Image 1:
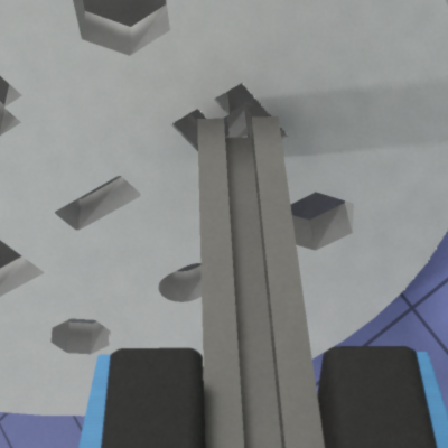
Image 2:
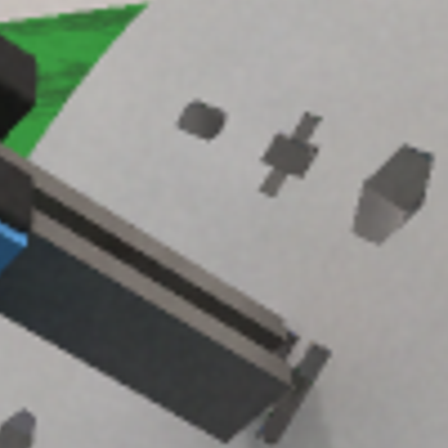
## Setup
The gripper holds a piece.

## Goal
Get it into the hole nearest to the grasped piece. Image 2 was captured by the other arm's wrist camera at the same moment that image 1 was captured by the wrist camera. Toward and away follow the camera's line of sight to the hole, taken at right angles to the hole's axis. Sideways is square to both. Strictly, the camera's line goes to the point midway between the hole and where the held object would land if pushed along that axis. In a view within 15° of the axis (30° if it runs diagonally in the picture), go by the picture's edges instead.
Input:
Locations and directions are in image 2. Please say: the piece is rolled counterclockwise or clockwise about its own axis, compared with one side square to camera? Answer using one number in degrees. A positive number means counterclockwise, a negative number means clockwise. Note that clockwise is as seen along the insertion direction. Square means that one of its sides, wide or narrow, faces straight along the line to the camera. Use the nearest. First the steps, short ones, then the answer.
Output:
Across its tip, its midline runs from (222,409) to (288,352)
Square to the camera, that would run from (229,424) to (280,338)
So it's rolled about 34° clockwise
Final answer: -34

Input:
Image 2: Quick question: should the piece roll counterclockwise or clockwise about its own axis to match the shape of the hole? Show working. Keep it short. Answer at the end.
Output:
Across its tip, its midline runs from (222,409) to (288,352)
Matched to the hole, that would run from (229,424) to (280,338)
So it's rolled about 34° clockwise
Final answer: Counterclockwise

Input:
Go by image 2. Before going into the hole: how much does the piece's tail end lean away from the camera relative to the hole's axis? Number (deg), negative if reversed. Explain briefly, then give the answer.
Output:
Tip at (255,381)
30 mm back along its center line: (43,255)
If it were straight, that would be at (47,256)
The difference has a component of 4.3 px away from the camera
At about 4.08 px/mm, that's 4.3 / 4.08 = 1.1 mm
Its tail end leans asin(1.1 / 30) = 2° that way, so its tip points toward the camera
Final answer: 2

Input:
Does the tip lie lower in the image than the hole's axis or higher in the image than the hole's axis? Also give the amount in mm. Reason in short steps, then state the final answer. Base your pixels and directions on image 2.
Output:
Tip at (255,381), hole at (278,385)
Gap along the axis ≈ 3.1 mm
Pushed straight in, it lands at (275,393)
Its miss has a component of 8.7 px down in the image
Scale that way ≈ 8.88 px/mm
Offset = 8.7 / 8.88 = 1.0 mm
Final answer: Lower, 1.0 mm
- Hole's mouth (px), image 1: (230,130)
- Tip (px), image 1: (237,147)
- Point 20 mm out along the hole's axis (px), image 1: (242,234)
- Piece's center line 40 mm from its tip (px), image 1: (258,409)
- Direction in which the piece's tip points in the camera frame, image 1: [-0.02, -0.66, 0.75]
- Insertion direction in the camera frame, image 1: [-0.05, -0.65, 0.76]
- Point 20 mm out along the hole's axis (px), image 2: (144,304)
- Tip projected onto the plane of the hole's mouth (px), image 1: (235,133)
